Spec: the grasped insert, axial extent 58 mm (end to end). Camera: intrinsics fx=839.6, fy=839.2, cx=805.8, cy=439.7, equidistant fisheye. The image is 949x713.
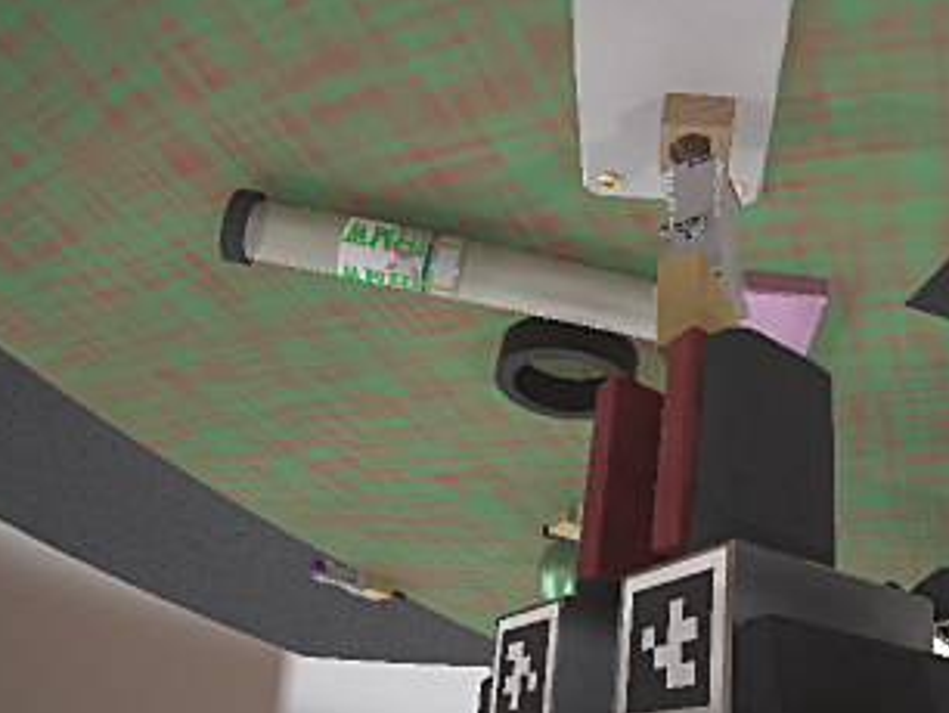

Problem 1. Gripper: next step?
Tilt the grasped insert's tail end 4° left and 10° to the far side, pivoting on its tip. Twist it 25° clockwise, as seen from its tail end. Move the grasped insert 1.4 mm left and 0.6 mm to the far side. Then slide it straight in.
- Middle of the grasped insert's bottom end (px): (700, 169)
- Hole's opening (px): (694, 152)
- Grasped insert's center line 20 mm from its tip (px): (702, 244)
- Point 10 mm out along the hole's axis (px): (689, 194)
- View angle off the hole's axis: 44°
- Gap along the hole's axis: 4.6 mm
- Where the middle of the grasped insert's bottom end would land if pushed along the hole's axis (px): (703, 151)
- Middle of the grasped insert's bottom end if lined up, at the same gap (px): (692, 171)
